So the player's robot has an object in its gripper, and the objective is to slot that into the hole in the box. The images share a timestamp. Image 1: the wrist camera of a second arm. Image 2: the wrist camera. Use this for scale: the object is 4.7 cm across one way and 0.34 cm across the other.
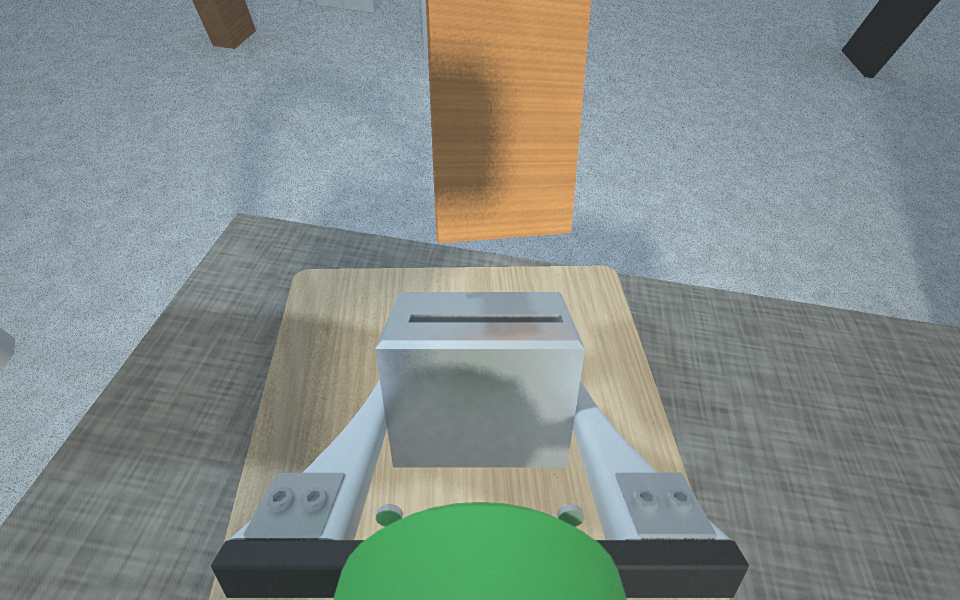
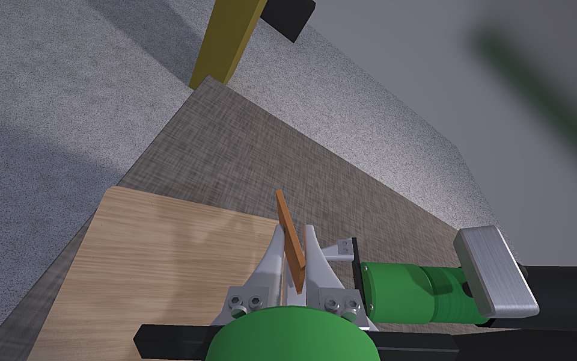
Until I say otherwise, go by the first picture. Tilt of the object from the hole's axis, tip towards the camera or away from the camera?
Towards
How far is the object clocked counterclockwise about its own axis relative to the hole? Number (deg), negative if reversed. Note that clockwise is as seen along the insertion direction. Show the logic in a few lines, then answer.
Across its tip, its midline runs from (437, 242) to (568, 232)
Matched to the hole, that would run from (436, 237) to (577, 236)
So it's rolled about 19° counterclockwise
Answer: 19
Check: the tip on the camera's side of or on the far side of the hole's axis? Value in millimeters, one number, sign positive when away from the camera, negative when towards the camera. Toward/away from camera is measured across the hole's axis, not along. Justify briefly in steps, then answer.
The first picture: tip at (506, 237), hole at (485, 318)
The second picture: tip at (290, 265), hole at (308, 280)
Let g be the gap along the axis, d the offset away from the first picture's camera, and s the offset to the right in the first picture
s ≈ 6.1 mm
In the first picture it looks 27.2 mm out along the axis: 0.86 g + 0.5 d - 0.01 s = 27.2
In the second picture it looks -18.6 mm across the axis (right is positive): -0.81 d - 0.59 s = -18.6
Solving: g = 20.9 mm, d = 18.5 mm
Answer: 18.5
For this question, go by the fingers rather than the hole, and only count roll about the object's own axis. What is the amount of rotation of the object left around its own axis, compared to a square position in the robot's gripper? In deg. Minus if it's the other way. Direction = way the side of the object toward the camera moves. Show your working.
Across its tip, its midline runs from (437, 242) to (568, 232)
Square in the fingers, that would run from (436, 237) to (577, 236)
So it's rolled about 19° right
Answer: -19
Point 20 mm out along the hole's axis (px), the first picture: (486, 259)
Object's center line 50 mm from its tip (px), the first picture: (510, 63)
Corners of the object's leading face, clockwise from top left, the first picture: (436, 241), (565, 231), (571, 233), (438, 243)
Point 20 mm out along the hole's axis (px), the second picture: (311, 275)
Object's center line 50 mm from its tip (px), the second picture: (290, 246)
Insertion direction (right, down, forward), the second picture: [-0.08, 0.56, 0.82]
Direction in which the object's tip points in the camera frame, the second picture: [0.02, 0.56, 0.83]
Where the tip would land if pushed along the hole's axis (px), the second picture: (288, 271)
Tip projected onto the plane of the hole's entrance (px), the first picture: (504, 292)
